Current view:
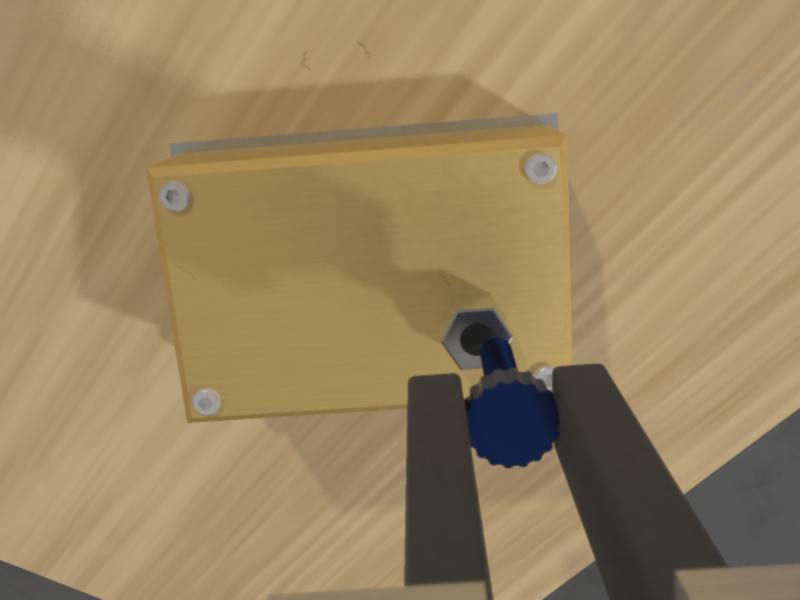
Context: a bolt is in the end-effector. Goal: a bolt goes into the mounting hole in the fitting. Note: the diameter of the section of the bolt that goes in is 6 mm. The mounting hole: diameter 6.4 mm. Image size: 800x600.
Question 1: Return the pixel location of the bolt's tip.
x=495, y=351
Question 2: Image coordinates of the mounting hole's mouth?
x=477, y=339
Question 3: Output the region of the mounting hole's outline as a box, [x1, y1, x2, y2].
[459, 323, 494, 356]
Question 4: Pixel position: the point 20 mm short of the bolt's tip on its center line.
x=505, y=395
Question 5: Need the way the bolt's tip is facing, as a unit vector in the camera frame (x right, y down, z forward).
[0.03, -0.30, 0.95]
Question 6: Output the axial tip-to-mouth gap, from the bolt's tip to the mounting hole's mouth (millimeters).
2.6
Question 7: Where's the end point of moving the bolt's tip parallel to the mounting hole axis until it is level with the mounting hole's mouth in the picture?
x=494, y=346
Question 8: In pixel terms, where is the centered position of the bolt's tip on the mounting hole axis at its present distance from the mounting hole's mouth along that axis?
x=478, y=344
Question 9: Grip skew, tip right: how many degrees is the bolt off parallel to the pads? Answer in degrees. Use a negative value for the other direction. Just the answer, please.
1
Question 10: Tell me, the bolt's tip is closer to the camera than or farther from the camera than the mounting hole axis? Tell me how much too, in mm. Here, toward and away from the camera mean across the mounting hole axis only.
2.1 mm farther
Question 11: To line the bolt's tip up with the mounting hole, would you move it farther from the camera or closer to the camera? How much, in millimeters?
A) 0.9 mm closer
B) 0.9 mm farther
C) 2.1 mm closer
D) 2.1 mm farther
C
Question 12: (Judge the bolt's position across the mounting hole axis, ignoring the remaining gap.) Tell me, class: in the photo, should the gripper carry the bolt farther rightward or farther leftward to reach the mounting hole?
It should carry it farther leftward.
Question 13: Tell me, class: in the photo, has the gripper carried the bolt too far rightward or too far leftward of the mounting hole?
It has carried it too far rightward.
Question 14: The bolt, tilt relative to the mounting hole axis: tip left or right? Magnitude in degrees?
1 deg right
